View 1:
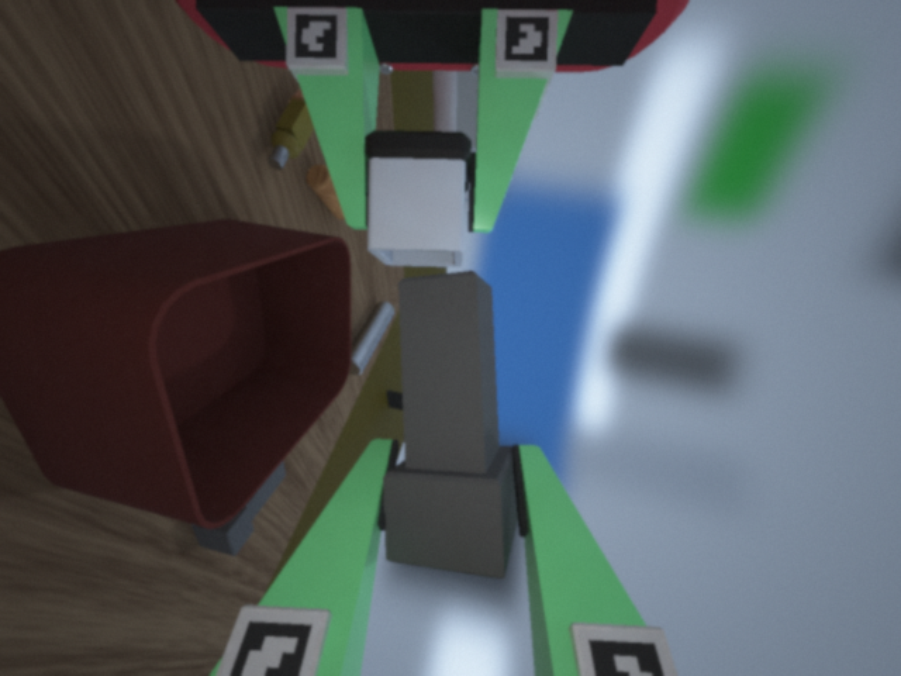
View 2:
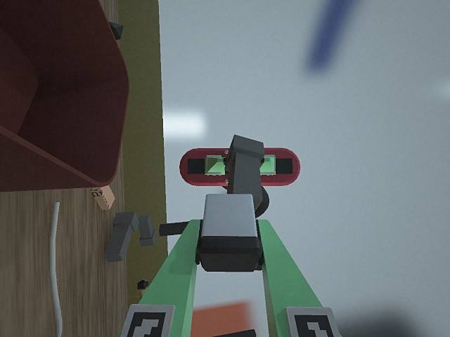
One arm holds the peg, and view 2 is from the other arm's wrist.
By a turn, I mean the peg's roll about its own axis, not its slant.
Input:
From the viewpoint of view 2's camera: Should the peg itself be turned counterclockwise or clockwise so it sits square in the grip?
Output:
counterclockwise
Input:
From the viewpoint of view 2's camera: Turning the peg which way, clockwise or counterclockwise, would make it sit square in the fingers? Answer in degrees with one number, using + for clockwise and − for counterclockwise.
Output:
-16.0
